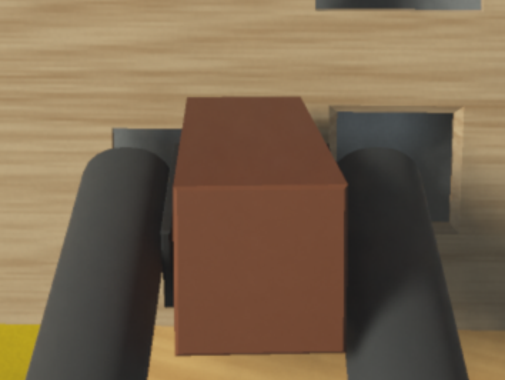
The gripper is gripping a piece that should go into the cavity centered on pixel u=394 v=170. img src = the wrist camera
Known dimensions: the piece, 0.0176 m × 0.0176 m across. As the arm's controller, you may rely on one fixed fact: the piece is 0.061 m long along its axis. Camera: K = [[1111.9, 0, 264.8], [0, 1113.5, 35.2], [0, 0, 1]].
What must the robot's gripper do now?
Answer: Tilt the piece's rear end 5° left and 5° to the far side, pivoting on its tip. Shift the piece 23.8 mm right and 7.9 mm to the far side. Then guide it straight in.

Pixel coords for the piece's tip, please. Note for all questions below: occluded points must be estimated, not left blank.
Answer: (243, 152)

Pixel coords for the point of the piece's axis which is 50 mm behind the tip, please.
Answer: (256, 240)

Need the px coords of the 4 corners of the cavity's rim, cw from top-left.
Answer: (337, 113), (455, 114), (451, 226), (335, 224)

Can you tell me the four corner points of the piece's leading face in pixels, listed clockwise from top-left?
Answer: (186, 96), (300, 95), (299, 207), (187, 208)

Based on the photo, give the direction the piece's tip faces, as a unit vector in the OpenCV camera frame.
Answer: [-0.05, -0.09, 0.99]

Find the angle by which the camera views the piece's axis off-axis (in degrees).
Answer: 11°

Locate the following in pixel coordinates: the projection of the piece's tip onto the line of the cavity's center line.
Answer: (399, 187)

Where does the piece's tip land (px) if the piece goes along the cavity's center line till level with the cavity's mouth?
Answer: (246, 136)
